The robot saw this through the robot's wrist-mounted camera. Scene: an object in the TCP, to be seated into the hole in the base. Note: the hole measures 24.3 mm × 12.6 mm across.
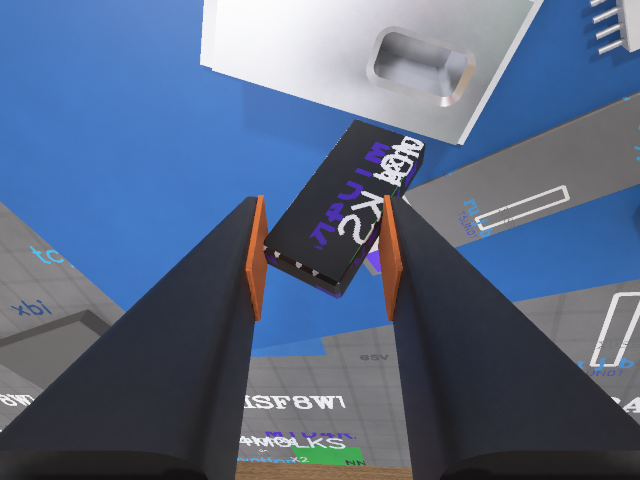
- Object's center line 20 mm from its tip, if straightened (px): (389, 184)
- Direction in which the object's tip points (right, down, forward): [0.51, -0.76, 0.41]
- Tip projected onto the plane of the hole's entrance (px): (390, 102)
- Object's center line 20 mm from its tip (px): (352, 195)

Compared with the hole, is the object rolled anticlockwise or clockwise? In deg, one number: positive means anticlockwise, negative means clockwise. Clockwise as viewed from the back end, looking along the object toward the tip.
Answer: 15

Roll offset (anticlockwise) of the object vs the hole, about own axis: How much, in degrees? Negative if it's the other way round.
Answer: 15
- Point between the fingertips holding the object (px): (323, 221)
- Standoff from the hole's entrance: 22.1 mm

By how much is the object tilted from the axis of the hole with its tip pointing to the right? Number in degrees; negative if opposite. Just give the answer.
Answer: 27

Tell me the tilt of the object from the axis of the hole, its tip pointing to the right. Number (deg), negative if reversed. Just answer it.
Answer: 27

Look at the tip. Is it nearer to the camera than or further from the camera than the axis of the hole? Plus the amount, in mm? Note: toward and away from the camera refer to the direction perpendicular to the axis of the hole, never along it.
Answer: 8.7 mm further

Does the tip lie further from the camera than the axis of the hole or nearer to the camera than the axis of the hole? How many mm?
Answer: 8.7 mm further

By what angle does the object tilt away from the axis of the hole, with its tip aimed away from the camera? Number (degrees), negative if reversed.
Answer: -13

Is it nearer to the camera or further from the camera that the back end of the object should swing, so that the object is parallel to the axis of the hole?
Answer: Nearer
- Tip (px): (389, 139)
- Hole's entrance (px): (420, 68)
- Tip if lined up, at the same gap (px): (424, 102)
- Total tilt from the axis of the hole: 30°
